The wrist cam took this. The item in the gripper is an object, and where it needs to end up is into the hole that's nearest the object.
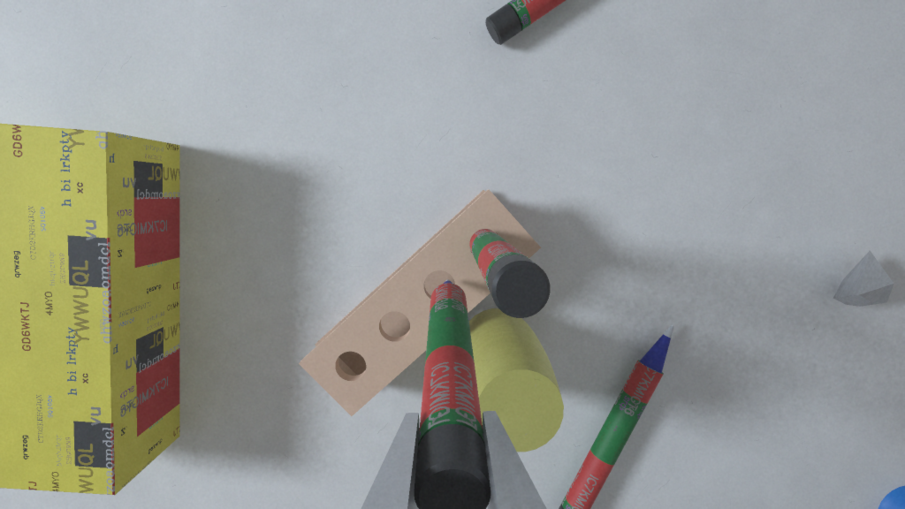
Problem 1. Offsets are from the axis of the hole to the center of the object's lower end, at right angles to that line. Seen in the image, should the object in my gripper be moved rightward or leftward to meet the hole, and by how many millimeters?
Leftward, 4.2 mm

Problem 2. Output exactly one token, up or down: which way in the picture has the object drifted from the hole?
up

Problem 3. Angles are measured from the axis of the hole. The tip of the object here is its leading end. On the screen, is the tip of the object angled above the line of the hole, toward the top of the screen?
Yes
